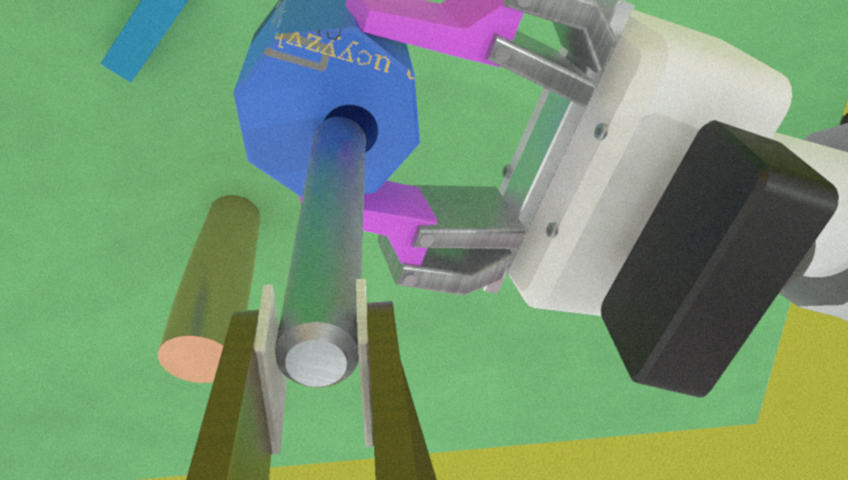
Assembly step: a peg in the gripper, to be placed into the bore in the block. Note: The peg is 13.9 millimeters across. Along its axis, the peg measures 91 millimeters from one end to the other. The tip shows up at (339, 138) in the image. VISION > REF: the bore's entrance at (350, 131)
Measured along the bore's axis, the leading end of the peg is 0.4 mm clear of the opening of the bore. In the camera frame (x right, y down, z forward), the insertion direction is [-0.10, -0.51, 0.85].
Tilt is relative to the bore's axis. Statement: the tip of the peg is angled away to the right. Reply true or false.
true
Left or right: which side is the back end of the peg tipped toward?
Left
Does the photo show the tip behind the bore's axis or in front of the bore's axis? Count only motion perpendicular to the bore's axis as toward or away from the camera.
Behind
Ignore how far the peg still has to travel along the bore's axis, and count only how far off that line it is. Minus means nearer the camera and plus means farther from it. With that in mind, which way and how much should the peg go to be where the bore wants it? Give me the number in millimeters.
-2 mm
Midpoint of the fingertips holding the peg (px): (319, 333)
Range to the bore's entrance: 20.2 cm
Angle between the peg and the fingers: 2°
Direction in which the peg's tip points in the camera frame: [-0.05, -0.52, 0.85]
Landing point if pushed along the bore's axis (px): (339, 138)
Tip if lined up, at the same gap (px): (350, 131)
